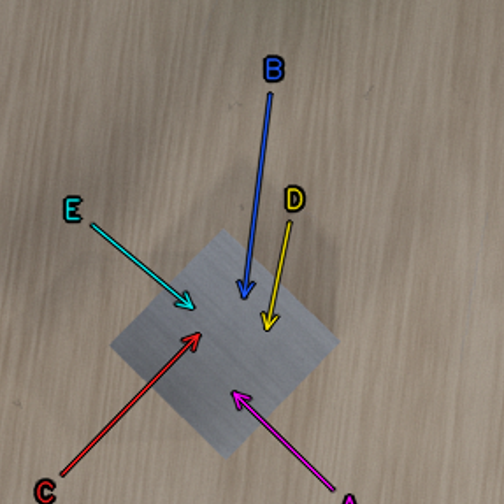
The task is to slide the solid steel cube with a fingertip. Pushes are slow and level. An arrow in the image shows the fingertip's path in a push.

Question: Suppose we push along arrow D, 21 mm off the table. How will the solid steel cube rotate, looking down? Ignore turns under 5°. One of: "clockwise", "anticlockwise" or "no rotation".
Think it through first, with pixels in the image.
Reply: The push goes from [289, 222] to [267, 328].
In the image, it goes mostly down.
The center of mass is at [235, 343].
The push's line passes right of the center of mass.
Pushing down, right of the center of mass, turns it clockwise.
Answer: clockwise
